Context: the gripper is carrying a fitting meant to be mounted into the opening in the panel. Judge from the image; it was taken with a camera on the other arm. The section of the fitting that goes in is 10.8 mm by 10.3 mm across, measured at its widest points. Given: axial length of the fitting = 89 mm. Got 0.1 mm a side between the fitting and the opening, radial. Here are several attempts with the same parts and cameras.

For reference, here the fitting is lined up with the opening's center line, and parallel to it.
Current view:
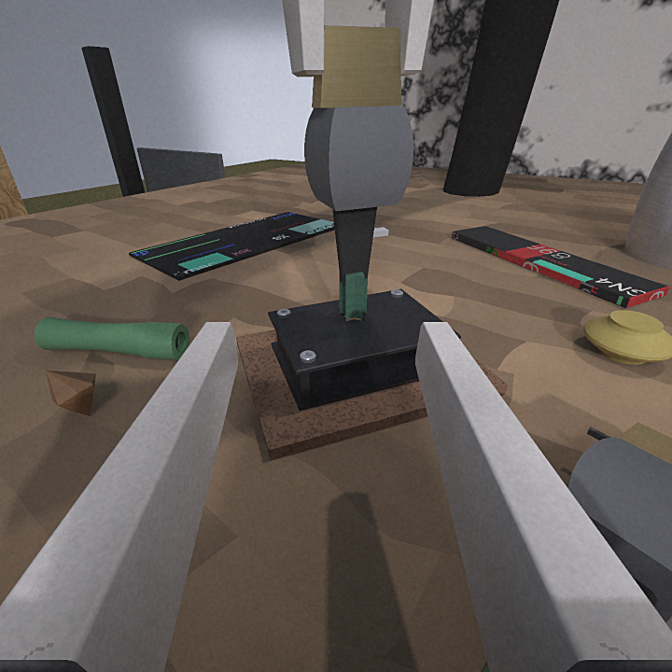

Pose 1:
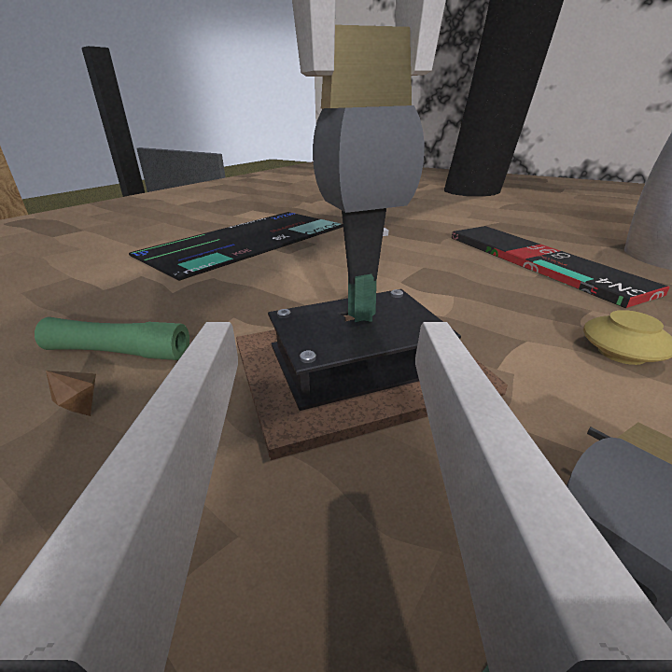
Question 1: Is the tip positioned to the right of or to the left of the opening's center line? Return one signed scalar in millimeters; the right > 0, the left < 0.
3.5

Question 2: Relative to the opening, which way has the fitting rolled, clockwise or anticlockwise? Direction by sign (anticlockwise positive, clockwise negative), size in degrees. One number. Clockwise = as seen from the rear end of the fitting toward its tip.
0

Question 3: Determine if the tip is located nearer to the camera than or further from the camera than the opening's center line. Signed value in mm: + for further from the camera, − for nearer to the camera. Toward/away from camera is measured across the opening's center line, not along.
-2.0
